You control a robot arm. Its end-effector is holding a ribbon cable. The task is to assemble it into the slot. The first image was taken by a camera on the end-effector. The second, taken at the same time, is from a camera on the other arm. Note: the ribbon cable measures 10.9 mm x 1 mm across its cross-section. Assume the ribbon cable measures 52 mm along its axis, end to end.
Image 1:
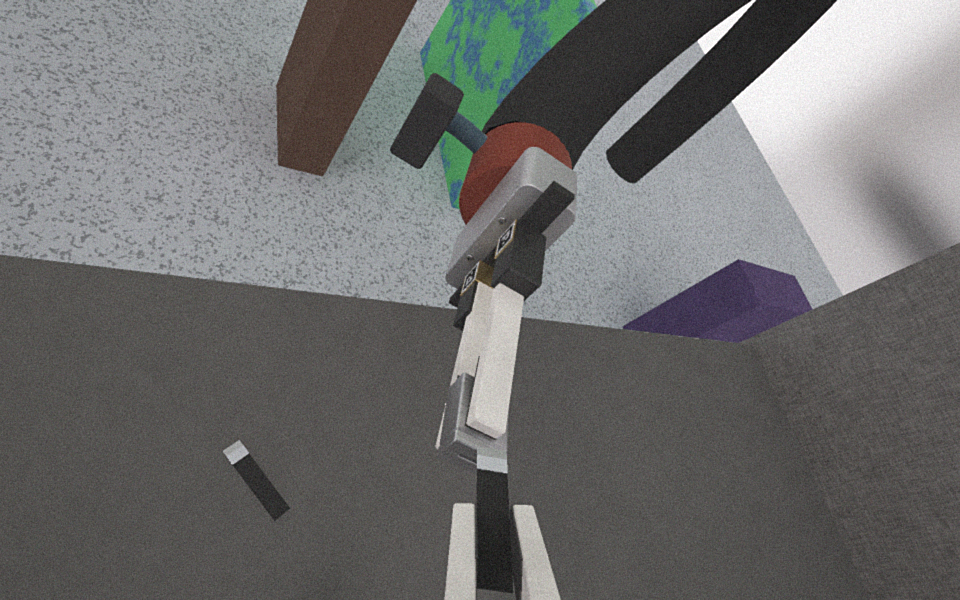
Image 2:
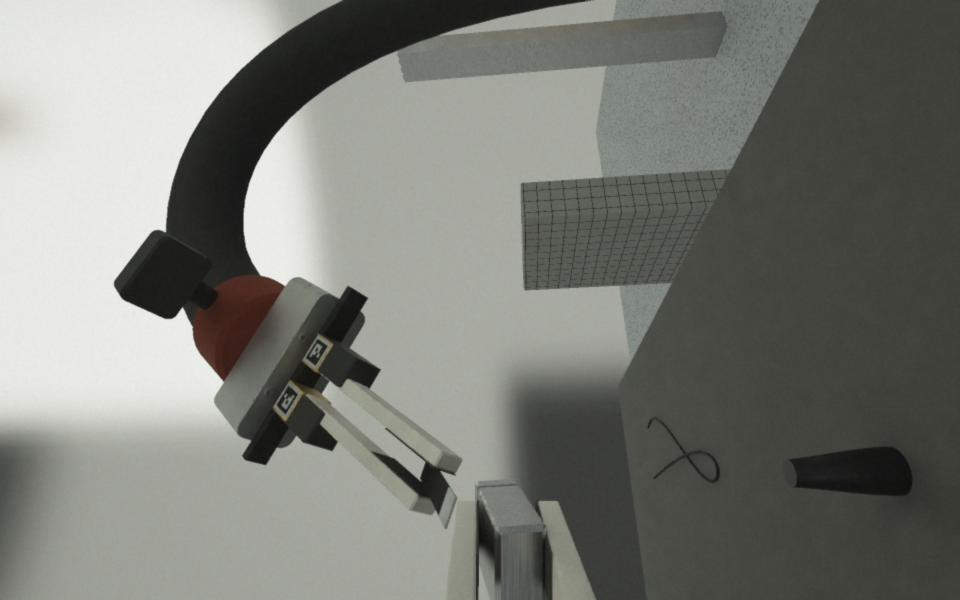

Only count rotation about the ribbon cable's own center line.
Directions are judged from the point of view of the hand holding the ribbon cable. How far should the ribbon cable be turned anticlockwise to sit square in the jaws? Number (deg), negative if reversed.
11
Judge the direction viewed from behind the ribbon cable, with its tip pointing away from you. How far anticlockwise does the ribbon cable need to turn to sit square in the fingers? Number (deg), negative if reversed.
11
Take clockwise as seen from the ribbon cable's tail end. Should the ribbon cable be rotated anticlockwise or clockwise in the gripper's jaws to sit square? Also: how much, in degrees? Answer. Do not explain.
11° anticlockwise
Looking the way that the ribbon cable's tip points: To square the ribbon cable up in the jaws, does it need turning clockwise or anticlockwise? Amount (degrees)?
11° anticlockwise
